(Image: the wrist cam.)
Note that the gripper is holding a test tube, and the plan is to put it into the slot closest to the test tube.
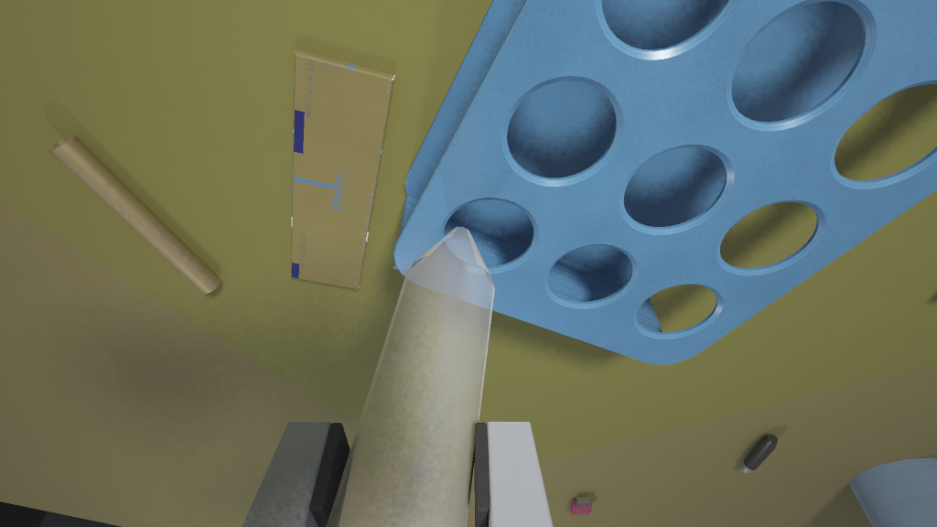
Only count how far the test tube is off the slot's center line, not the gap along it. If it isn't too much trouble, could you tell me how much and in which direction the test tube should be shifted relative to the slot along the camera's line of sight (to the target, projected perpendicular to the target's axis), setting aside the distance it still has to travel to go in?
2.3 mm away from the camera

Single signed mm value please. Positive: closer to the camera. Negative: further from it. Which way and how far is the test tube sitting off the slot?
2.3

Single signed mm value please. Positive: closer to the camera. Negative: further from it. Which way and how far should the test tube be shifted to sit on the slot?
-2.3

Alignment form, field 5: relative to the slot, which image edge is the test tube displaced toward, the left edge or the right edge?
Left edge

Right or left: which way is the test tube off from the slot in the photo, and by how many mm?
Left, 8.5 mm

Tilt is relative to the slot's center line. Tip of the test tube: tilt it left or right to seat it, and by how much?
Left by 7°
